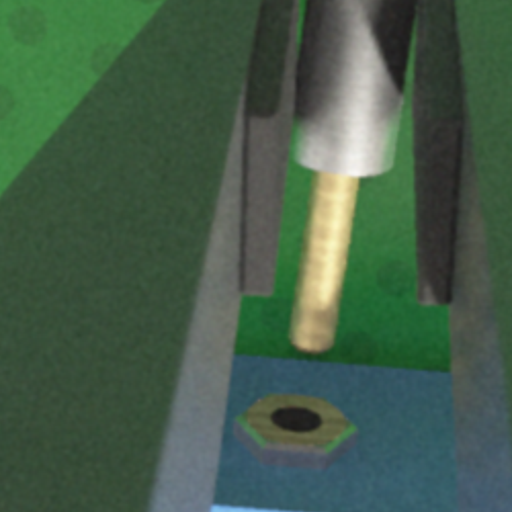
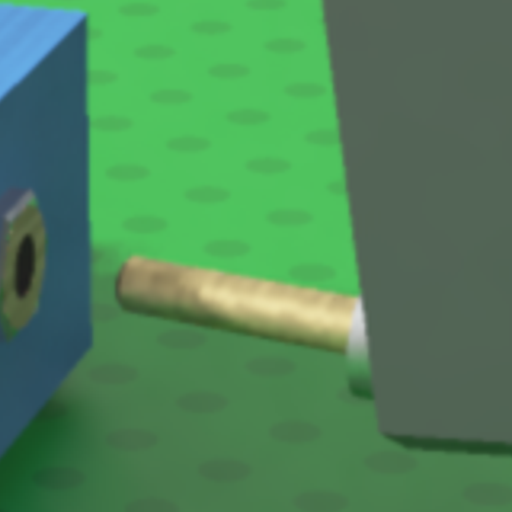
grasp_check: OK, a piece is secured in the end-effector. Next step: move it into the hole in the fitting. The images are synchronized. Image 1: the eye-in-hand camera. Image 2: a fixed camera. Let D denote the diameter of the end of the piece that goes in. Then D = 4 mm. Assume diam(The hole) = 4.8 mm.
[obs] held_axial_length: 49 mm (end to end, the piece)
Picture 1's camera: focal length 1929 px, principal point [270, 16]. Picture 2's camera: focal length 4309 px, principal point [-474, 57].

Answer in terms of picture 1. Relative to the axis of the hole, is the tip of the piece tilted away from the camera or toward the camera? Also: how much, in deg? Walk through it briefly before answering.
If it were straight, the piece would be seen about 63° from end-on
It's seen about 66° from end-on
Its rear end leans 66 - 63 = 3° away from the camera, so its tip points toward the camera
Answer: 3 deg toward

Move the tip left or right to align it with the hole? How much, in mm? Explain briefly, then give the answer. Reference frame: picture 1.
Tip at [310, 345], hole at [296, 419]
Gap along the axis ≈ 7.5 mm
Pushed straight in, it lands at [303, 420]
Its miss has a component of 7.0 px right
Scale that way ≈ 11.1 px/mm
Offset = 7.0 / 11.1 = 0.6 mm
Answer: 0.6 mm left

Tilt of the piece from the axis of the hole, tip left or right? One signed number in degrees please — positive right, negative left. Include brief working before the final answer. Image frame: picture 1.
Tip at [310, 345]
30 mm back along its center line: [358, 23]
If it were straight, that would be at [340, 26]
The difference has a component of 17.6 px right
At about 11.83 px/mm, that's 17.6 / 11.83 = 1.5 mm
Its rear end leans asin(1.5 / 30) = 3° that way, so its tip points left
Answer: -3
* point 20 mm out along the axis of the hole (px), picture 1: [315, 216]
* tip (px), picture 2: [121, 282]
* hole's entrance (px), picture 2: [24, 266]
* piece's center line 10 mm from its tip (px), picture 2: [257, 308]
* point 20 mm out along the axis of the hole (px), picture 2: [298, 299]
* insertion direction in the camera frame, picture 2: [-0.90, -0.09, 0.42]
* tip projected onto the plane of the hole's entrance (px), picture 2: [21, 270]
